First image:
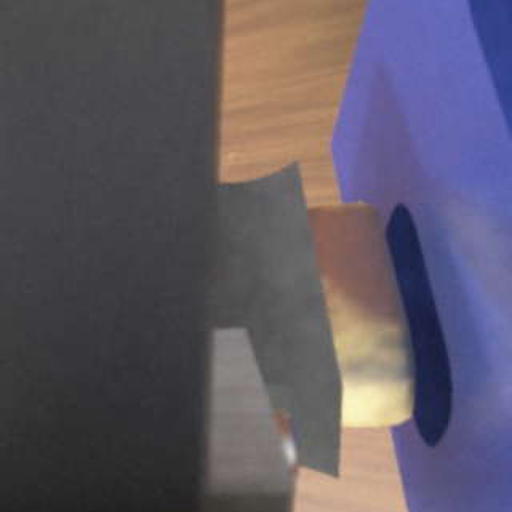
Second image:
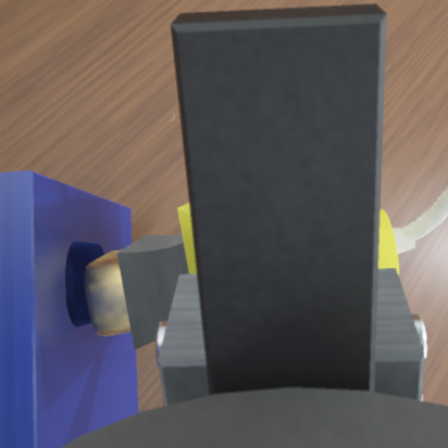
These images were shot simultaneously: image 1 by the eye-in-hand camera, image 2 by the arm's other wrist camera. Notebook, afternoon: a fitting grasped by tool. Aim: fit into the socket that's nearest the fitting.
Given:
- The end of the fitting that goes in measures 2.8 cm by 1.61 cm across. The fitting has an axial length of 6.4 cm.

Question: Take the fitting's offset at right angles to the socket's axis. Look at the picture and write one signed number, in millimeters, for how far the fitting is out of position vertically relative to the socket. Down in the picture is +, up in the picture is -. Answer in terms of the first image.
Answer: -2 mm
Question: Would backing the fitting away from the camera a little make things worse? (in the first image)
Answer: No
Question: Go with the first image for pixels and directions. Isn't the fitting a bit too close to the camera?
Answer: Yes
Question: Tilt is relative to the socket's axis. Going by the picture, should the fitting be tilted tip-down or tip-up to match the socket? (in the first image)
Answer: tip-down
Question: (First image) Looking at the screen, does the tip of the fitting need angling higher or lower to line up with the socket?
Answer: Lower
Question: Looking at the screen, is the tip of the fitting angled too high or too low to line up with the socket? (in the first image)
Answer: Too high
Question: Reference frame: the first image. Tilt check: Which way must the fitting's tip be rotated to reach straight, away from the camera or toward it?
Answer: The tip must be rotated 6° away from the camera.
